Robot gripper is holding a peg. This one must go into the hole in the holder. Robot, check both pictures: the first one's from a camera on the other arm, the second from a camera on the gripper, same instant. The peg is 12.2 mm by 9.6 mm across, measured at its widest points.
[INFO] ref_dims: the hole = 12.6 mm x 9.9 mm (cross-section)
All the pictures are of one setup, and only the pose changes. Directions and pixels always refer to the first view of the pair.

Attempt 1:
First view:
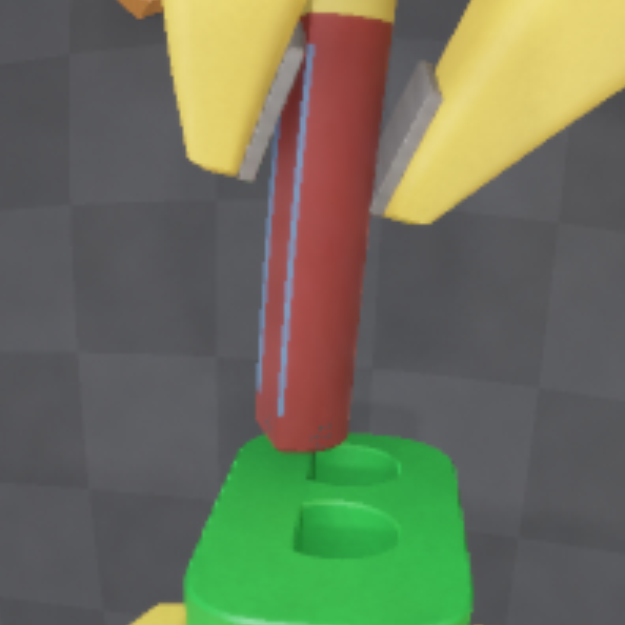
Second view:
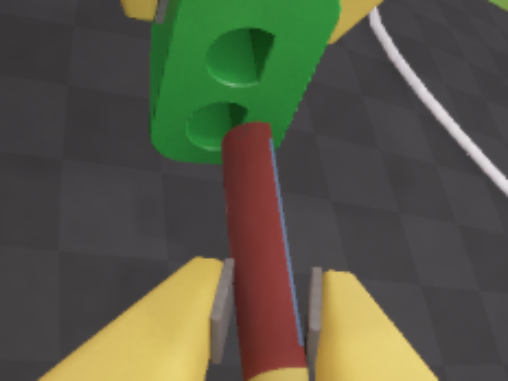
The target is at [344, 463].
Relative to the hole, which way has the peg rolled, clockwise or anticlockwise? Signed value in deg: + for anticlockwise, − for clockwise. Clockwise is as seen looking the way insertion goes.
21
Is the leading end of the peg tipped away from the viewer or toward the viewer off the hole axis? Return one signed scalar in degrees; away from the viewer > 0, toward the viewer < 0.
0
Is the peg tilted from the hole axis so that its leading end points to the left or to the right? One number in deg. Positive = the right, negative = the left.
-1
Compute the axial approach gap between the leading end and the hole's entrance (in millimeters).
3.1 mm

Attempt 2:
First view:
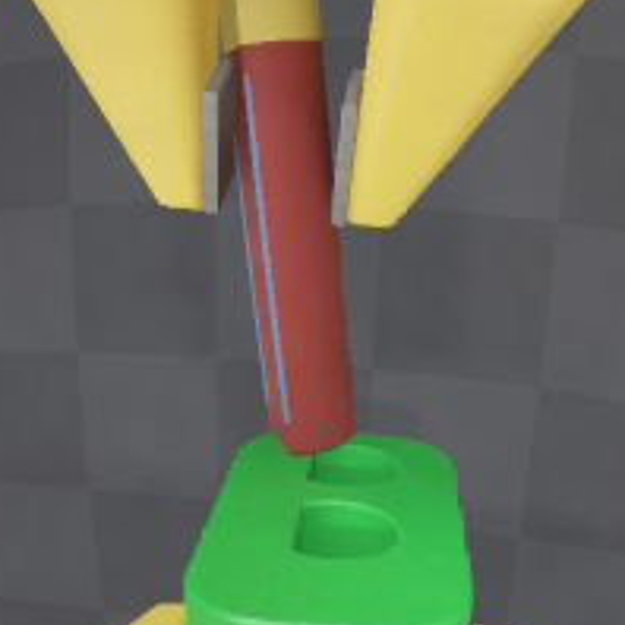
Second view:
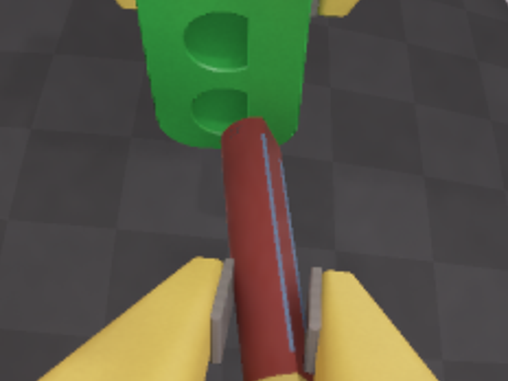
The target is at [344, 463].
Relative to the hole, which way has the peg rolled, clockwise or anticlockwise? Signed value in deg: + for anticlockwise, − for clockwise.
20
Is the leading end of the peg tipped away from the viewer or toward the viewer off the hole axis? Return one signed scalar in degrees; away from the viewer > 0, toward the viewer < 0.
0
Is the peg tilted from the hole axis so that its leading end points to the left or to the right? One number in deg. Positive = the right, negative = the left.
9
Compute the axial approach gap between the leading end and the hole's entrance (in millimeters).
0.8 mm

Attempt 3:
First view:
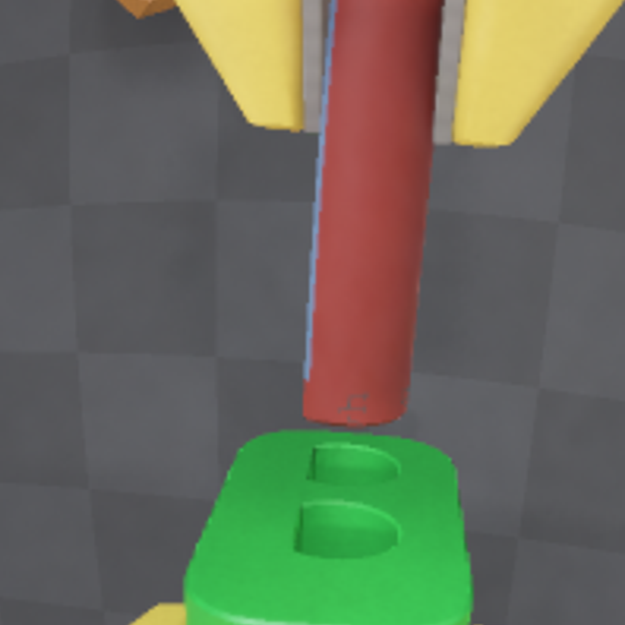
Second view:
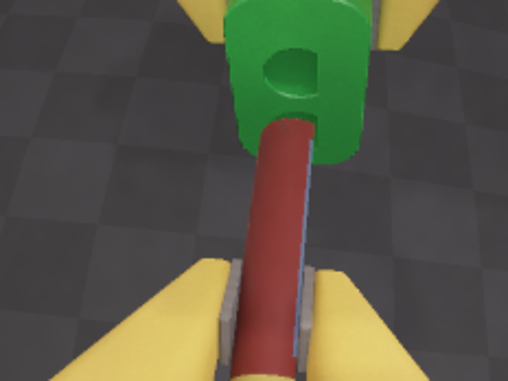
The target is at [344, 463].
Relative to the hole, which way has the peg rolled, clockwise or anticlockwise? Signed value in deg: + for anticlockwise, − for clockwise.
-5
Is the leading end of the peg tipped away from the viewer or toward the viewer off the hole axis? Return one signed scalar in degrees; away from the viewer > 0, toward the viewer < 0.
0
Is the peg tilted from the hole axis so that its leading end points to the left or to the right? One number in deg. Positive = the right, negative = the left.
0
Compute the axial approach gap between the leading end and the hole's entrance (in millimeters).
10.3 mm

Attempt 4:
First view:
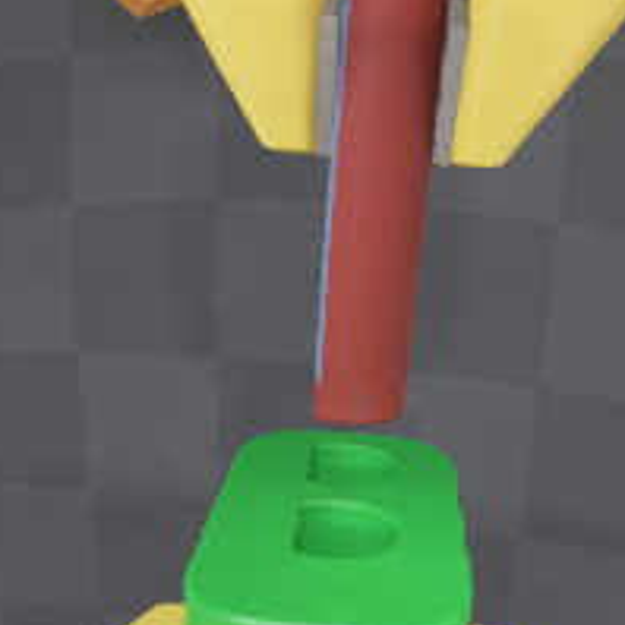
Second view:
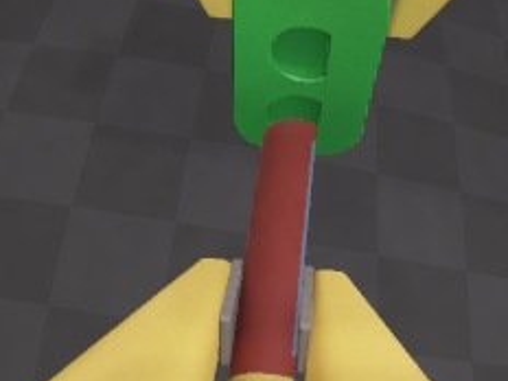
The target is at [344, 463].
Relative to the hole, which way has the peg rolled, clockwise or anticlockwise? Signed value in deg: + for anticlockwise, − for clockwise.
0
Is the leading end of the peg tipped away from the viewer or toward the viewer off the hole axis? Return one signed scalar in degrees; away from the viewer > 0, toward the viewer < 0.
0
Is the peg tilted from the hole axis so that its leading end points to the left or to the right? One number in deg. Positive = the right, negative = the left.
0
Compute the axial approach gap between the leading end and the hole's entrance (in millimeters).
7.9 mm
